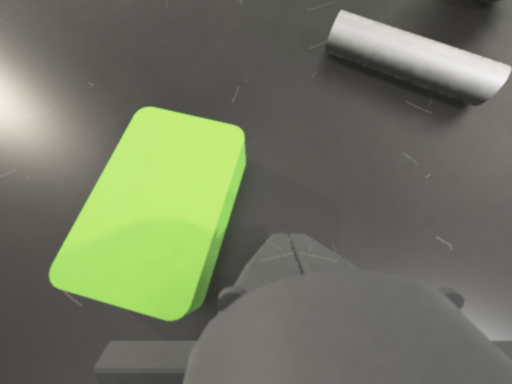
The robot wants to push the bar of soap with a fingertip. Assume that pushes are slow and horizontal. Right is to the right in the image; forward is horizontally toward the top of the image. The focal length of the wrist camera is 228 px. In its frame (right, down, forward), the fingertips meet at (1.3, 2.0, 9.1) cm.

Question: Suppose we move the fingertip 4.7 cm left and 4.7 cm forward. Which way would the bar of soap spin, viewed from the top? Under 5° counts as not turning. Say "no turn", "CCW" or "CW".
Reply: CCW

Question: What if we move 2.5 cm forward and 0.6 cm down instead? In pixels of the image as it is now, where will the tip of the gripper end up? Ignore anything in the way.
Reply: (283, 190)

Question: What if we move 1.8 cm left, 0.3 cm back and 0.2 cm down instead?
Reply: (243, 250)

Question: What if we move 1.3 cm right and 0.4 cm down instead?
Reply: (318, 244)

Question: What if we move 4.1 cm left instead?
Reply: (184, 242)
